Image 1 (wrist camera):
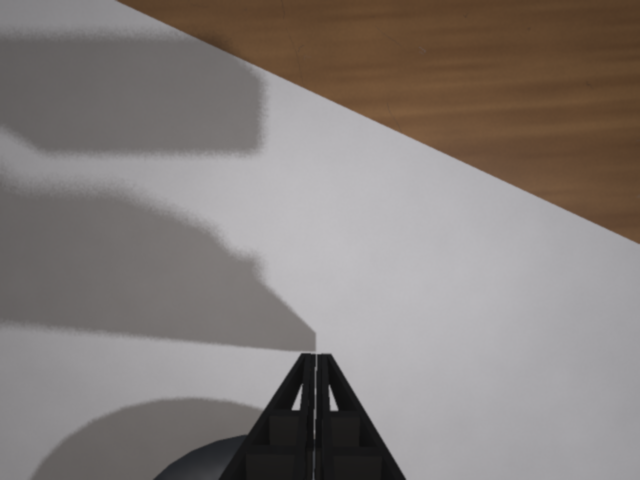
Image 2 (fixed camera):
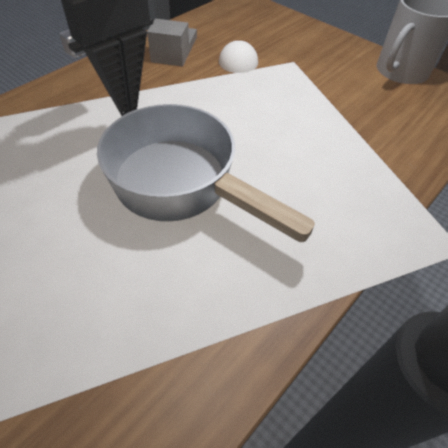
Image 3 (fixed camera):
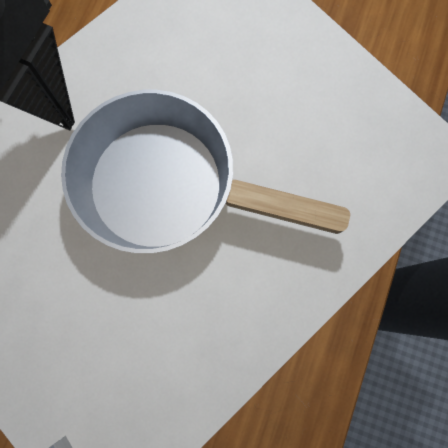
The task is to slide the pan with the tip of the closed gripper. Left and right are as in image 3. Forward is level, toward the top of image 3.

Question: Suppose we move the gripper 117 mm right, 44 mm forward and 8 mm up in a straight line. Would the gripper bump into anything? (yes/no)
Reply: yes
